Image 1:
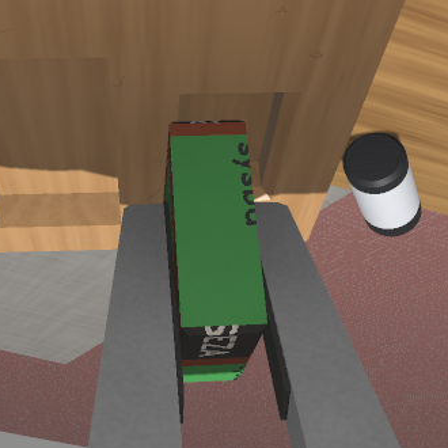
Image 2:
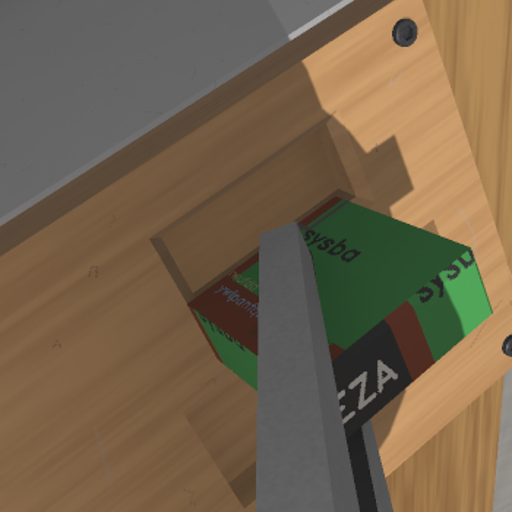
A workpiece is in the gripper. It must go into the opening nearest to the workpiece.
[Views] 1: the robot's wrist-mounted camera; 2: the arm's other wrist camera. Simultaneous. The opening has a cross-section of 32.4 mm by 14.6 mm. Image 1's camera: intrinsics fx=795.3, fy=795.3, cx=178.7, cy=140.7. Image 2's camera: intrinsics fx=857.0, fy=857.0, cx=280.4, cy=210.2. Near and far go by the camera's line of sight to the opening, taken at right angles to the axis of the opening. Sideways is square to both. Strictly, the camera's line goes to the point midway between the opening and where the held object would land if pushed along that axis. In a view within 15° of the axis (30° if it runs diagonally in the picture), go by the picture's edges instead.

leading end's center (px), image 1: (199,163)
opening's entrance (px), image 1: (230,153)
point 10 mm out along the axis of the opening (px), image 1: (235,205)
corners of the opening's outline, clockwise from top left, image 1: (191,101), (286,99), (262,195), (184,197)
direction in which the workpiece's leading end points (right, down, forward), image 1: [-0.06, -0.87, 0.48]
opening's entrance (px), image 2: (270,219)
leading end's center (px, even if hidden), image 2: (274,274)
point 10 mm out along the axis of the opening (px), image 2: (304,237)
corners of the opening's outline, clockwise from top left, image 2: (166,241), (332,126), (363,199), (207,313)
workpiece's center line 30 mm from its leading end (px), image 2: (398,344)
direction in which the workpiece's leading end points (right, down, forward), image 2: [-0.53, -0.23, 0.82]
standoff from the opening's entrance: 4.6 mm
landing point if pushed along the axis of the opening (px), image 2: (260,265)
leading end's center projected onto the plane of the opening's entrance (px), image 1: (198,138)
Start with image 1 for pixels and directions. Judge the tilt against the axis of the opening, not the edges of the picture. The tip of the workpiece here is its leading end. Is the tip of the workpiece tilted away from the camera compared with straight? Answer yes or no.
no
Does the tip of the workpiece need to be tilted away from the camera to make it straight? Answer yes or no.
yes
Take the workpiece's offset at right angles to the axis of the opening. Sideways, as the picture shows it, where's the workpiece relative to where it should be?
Too far left
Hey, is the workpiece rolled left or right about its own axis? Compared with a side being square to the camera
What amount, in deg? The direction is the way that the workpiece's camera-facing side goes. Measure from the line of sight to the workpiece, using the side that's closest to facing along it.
right, 6°
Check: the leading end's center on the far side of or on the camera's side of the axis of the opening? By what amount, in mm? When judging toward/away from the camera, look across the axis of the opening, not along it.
camera's side, 5.6 mm
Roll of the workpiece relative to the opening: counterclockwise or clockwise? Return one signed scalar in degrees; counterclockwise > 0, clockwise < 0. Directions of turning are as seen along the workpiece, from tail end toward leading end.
-1
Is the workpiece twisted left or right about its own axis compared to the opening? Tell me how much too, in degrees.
right, 1°
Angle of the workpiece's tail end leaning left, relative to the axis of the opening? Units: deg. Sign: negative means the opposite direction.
-1
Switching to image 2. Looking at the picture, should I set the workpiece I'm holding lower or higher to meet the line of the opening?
higher
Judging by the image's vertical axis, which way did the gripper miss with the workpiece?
Down
